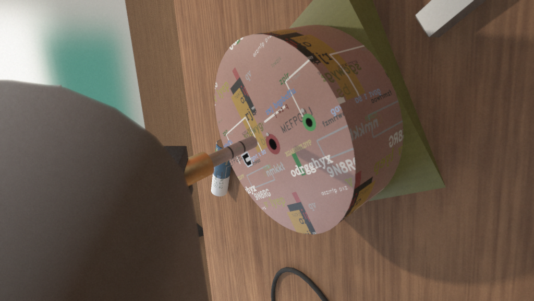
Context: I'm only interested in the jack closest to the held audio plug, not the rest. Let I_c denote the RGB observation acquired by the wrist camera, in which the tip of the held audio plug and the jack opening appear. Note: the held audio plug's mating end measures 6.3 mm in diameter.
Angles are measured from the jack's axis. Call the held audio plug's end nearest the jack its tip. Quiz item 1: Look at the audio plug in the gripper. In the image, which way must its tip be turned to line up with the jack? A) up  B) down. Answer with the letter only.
B
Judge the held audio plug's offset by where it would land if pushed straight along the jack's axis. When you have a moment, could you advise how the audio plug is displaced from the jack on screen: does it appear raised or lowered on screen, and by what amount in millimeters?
Raised, 5.4 mm
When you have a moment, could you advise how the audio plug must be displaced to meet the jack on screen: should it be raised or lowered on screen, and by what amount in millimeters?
Lowered, 5.4 mm
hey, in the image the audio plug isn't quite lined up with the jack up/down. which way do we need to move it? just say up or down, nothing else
down
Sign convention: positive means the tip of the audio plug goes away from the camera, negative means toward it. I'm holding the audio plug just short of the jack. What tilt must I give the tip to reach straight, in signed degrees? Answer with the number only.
-4.6
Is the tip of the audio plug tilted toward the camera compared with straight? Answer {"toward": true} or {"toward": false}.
{"toward": false}
